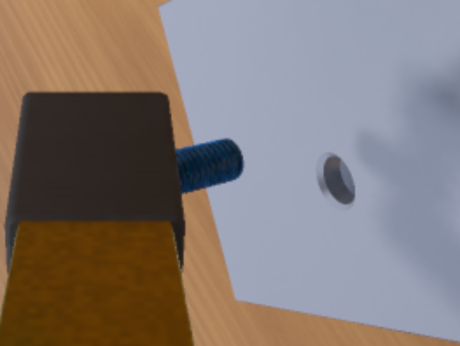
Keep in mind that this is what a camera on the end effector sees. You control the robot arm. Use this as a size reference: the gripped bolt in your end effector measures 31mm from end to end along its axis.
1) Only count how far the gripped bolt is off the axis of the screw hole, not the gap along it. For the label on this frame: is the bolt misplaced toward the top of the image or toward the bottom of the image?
Top
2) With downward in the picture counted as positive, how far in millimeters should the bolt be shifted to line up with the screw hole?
+7.4 mm
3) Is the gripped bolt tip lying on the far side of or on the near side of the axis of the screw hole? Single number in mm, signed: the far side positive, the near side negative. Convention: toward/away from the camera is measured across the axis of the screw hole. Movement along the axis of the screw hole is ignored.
-8.0
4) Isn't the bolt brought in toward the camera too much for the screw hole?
Yes
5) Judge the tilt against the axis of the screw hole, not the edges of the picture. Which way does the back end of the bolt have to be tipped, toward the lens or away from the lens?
Away from the lens
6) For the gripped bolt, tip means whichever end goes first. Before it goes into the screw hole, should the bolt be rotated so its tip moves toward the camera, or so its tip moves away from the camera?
It should be rotated so its tip moves toward the camera.
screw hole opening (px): [335, 181]
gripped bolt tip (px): [230, 158]
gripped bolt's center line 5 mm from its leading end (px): [202, 165]
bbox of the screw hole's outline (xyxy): [319, 157, 351, 205]
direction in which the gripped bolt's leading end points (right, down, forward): [0.83, -0.10, 0.54]
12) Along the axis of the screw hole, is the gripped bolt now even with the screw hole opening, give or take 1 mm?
no
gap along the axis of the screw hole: 20.3 mm
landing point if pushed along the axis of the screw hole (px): [347, 124]
